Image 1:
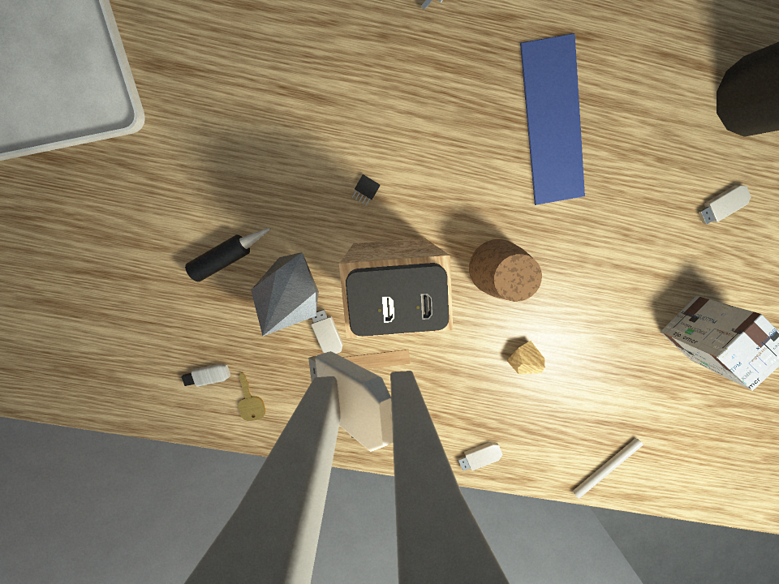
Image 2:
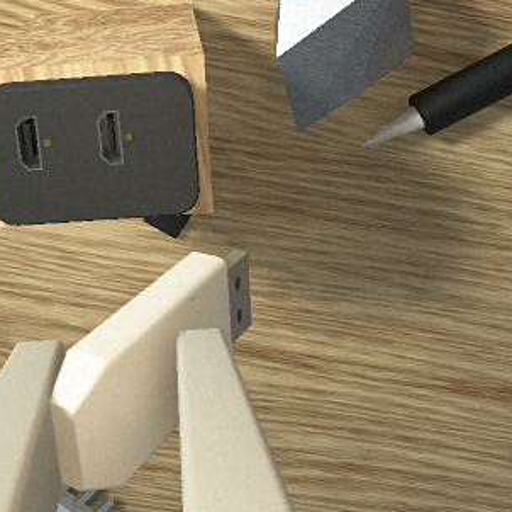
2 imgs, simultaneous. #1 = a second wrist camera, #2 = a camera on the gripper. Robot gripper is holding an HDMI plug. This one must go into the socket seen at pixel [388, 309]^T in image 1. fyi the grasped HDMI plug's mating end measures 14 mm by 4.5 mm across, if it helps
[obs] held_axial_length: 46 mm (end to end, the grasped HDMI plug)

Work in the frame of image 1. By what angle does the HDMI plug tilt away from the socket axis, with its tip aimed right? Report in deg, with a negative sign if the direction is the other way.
-32
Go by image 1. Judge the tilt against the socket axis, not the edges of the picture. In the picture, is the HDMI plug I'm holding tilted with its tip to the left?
Yes
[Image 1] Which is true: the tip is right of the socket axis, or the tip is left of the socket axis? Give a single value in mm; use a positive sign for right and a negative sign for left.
-28.4
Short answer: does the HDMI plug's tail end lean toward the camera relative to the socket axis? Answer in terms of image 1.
Yes
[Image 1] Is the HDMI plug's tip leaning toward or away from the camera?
It's leaning away from the camera.
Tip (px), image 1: (316, 373)
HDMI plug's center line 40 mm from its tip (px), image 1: (375, 414)
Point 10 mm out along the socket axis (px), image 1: (388, 314)
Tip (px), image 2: (239, 285)
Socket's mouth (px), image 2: (110, 138)
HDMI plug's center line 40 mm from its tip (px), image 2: (94, 420)
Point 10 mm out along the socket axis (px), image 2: (107, 148)
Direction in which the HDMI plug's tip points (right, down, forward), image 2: [0.54, -0.32, 0.78]
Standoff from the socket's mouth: 89.2 mm
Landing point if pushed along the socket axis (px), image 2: (211, 139)
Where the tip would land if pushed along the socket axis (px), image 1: (340, 309)
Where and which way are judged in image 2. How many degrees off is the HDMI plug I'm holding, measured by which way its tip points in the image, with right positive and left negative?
33°
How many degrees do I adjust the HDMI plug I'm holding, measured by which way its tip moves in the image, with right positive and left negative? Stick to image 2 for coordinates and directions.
-33°
